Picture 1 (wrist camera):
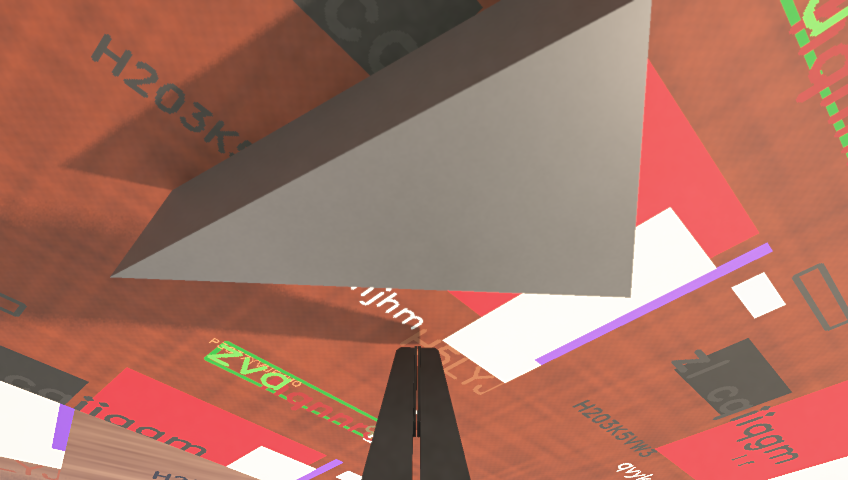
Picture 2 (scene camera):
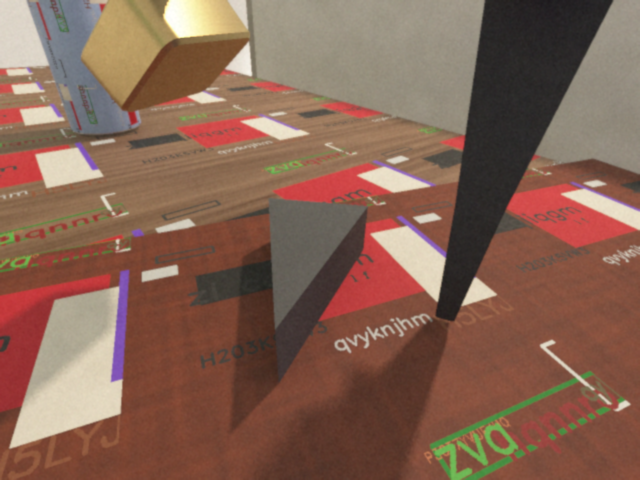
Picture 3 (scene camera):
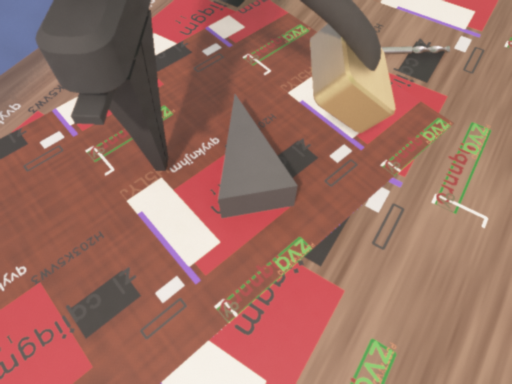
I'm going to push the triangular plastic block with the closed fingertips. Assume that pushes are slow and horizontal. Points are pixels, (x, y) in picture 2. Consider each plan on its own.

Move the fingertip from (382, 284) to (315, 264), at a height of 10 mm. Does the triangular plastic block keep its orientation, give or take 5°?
Yes

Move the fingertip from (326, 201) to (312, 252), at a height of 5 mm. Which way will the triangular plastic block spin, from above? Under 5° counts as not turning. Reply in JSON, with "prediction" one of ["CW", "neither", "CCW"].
{"prediction": "neither"}

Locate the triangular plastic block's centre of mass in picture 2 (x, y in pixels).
(307, 255)

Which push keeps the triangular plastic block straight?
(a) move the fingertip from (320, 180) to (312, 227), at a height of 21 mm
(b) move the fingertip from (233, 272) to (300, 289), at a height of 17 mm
(a)

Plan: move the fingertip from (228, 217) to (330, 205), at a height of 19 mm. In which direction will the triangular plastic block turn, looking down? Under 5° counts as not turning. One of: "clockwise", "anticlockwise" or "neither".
clockwise

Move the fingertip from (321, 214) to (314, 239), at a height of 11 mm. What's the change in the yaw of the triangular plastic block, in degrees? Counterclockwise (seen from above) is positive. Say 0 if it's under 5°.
0
